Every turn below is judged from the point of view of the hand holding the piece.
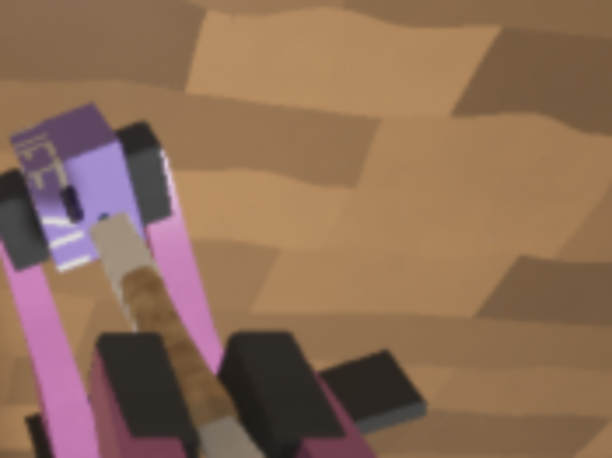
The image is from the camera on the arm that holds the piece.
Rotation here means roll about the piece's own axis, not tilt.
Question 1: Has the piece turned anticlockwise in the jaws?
Yes
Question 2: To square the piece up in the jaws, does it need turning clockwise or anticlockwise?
Clockwise
